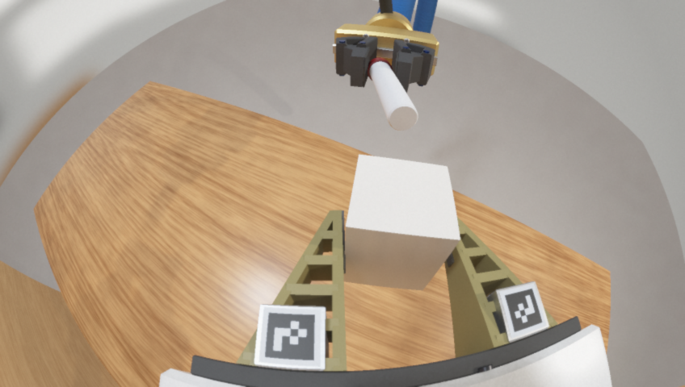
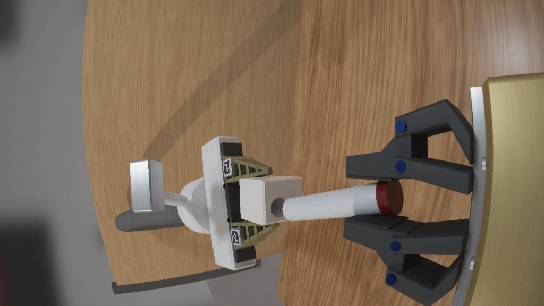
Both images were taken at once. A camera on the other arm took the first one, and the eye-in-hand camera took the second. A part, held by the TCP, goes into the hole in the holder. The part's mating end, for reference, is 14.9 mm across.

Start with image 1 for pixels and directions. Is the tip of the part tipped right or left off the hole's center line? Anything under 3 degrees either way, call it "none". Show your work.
Tip at (403, 118)
50 mm back along its center line: (384, 80)
If it were straight, that would be at (400, 81)
The difference has a component of 15.2 px left
At about 1.56 px/mm, that's 15.2 / 1.56 = 9.7 mm
Its tail end leans asin(9.7 / 50) = 11° that way, so its tip points right
Final answer: Right

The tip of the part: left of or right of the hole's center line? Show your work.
Tip at (403, 118), hole at (409, 186)
Gap along the axis ≈ 29.9 mm
Pushed straight in, it lands at (405, 157)
Its miss has a component of 2.3 px left
Scale that way ≈ 2.49 px/mm
Offset = 2.3 / 2.49 = 0.9 mm
Final answer: Left

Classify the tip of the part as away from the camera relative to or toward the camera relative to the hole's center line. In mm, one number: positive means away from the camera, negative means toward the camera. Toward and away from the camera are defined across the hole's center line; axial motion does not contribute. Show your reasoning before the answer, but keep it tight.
Image 1: tip at (403, 118), hole at (409, 186)
Image 2: tip at (290, 209), hole at (279, 207)
Let g be the gap along the axis, d the offset away from image 1's camera, and s the offset to the right in image 1
s ≈ -0.9 mm
In image 1 it looks 31.9 mm out along the axis: 0.71 g - 0.71 d = 31.9
In image 2 it looks 7.5 mm out along the axis: 0.64 g + 0.77 d + 0.04 s = 7.5
Solving: g = 29.9 mm, d = -15.0 mm
Final answer: -15.0
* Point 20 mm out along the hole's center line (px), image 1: (408, 156)
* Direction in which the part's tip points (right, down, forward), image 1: [0.04, 0.73, -0.68]
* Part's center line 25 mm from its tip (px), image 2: (319, 206)
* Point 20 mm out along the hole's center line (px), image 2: (296, 210)
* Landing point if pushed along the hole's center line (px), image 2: (263, 204)
